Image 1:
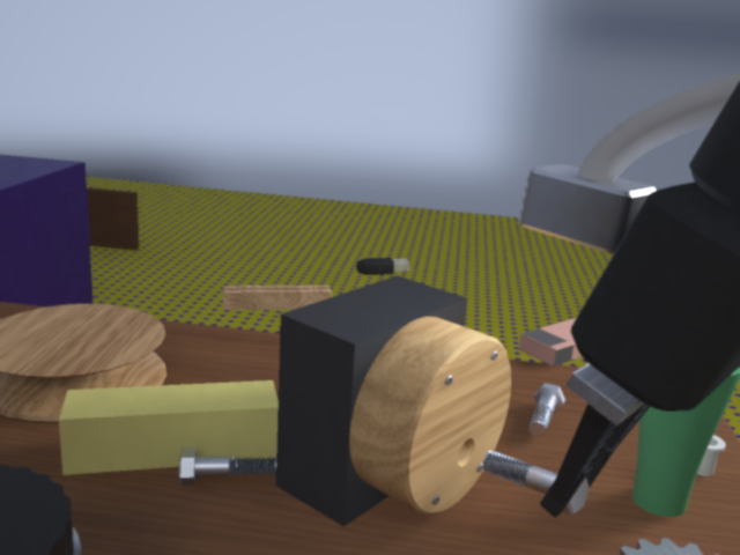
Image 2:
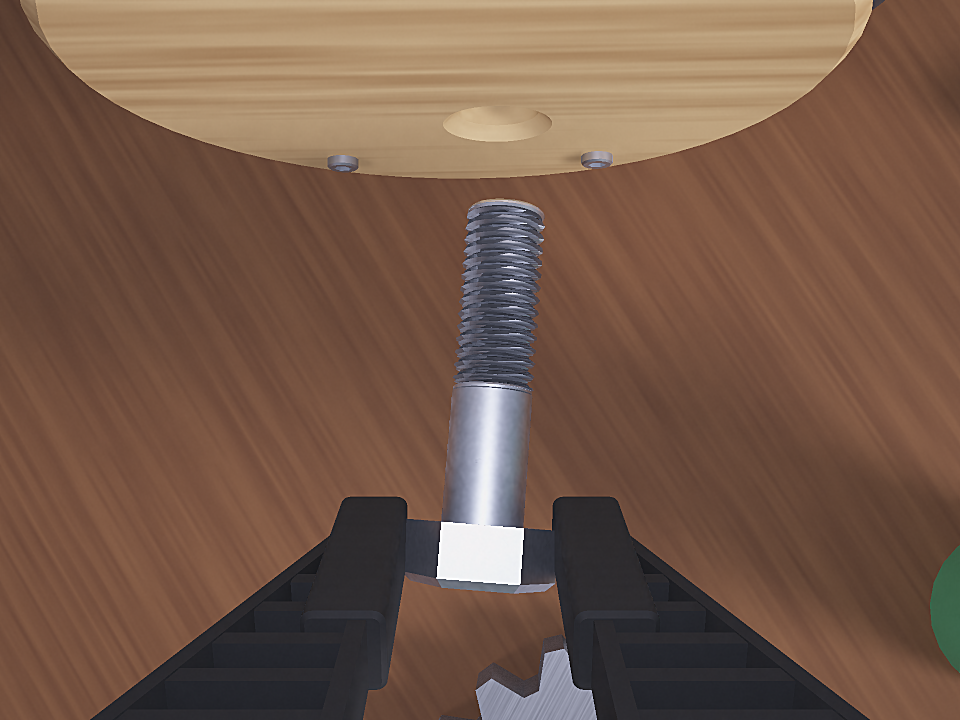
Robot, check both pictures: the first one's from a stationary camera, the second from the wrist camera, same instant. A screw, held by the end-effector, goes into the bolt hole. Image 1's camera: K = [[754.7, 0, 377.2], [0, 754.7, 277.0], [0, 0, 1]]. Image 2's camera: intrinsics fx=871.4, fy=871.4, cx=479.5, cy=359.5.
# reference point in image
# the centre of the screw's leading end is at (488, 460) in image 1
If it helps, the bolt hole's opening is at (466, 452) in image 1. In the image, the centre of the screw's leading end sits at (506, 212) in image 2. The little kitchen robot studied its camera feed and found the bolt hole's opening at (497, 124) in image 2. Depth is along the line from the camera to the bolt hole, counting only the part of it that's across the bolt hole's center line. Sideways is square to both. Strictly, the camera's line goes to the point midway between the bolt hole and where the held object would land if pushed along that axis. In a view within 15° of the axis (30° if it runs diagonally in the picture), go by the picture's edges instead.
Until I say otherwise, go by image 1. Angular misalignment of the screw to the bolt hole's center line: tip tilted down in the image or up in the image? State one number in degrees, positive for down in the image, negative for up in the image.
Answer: 4
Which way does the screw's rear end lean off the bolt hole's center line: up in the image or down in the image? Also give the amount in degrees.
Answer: up, 4 degrees
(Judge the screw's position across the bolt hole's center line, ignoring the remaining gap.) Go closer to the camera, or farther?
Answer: Closer.
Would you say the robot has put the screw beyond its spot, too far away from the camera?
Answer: Yes
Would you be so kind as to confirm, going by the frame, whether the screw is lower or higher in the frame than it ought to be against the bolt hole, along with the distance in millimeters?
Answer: Higher, 0.8 mm
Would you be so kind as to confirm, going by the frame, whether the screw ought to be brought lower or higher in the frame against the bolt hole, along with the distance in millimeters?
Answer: Lower, 0.8 mm
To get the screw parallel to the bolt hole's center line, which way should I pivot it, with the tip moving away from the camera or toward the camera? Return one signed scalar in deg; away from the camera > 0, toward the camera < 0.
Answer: -8
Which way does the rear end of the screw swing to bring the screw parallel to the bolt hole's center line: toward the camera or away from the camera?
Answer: away
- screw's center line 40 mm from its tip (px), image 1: (567, 490)
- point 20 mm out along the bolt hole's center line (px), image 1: (504, 469)
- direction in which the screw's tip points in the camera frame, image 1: [-0.72, -0.14, 0.68]
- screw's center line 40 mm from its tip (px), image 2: (481, 535)
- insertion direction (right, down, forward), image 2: [0.00, -1.00, 0.06]
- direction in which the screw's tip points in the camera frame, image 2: [0.08, -0.98, 0.18]
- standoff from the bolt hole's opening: 1.12 cm
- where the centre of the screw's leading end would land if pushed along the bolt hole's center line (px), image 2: (506, 124)
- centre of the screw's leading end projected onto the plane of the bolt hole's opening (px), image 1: (467, 451)
